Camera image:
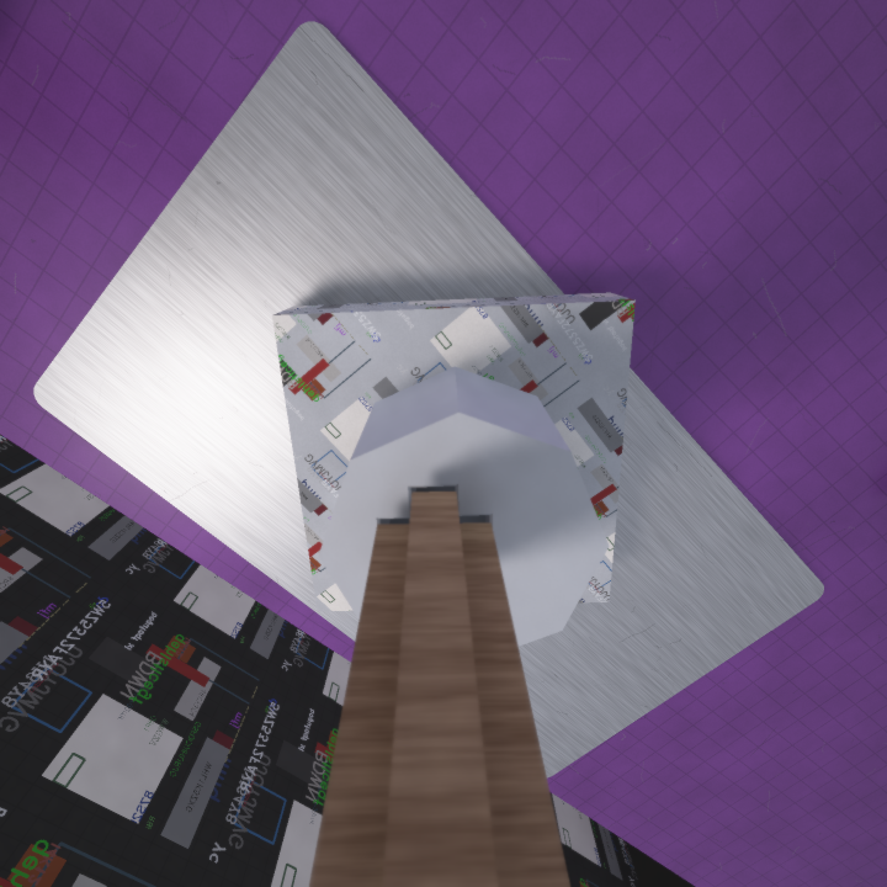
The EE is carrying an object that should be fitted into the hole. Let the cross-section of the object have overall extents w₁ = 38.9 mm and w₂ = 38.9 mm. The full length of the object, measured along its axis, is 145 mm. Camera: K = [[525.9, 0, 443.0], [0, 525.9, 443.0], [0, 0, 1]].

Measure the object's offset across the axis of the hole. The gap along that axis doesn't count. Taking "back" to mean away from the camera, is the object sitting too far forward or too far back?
too far forward

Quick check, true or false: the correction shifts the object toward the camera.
False

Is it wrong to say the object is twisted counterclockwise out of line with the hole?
Yes

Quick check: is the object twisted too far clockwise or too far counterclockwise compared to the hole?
clockwise

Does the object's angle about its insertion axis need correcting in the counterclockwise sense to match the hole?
Yes.
